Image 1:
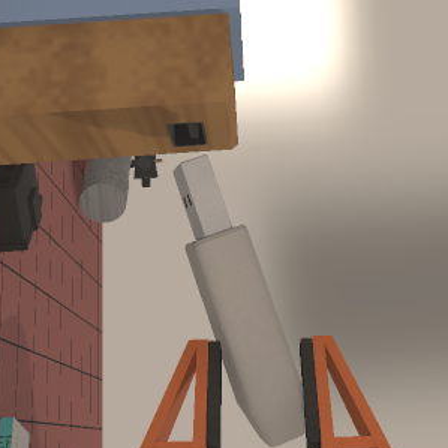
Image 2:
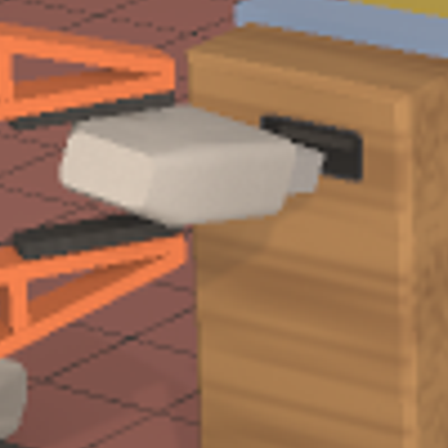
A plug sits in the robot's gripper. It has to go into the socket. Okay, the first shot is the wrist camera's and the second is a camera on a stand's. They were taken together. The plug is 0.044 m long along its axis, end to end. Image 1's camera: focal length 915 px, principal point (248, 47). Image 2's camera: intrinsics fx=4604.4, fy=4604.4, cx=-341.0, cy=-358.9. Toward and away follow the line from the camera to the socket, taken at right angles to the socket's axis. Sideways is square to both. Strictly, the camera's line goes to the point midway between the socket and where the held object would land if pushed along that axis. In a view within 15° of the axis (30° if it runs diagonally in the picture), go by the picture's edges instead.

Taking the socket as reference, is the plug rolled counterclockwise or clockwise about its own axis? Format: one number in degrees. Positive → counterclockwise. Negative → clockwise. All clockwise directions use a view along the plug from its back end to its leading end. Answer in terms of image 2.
-9.6
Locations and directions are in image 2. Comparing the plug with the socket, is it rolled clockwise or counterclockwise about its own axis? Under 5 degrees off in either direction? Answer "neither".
Clockwise
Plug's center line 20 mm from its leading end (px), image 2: (199, 162)
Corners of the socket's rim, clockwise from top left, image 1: (168, 124), (200, 122), (205, 144), (175, 146)
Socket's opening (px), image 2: (311, 147)
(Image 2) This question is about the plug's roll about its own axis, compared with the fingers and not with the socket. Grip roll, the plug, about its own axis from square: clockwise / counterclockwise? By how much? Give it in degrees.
11.6 degrees clockwise
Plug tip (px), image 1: (189, 162)
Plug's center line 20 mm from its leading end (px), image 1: (230, 283)
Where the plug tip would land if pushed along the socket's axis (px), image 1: (187, 131)
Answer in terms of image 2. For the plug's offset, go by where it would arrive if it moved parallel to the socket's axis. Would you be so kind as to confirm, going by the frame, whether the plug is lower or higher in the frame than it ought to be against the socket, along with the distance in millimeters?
Higher, 1.1 mm
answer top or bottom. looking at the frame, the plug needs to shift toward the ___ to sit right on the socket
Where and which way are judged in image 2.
bottom
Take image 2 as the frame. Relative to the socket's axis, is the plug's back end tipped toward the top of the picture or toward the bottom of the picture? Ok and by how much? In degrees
7.8 degrees up
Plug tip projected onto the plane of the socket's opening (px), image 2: (297, 143)
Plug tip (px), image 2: (271, 156)
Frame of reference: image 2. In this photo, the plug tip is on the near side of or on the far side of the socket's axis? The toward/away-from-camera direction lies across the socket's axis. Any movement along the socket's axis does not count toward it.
Far side
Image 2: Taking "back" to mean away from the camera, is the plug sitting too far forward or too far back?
too far back
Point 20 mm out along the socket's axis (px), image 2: (207, 198)
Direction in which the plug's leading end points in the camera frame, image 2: [0.50, 0.06, 0.87]
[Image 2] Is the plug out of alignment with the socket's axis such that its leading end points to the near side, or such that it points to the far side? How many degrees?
17.8 degrees to the far side
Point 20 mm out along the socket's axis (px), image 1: (192, 258)
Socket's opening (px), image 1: (187, 134)
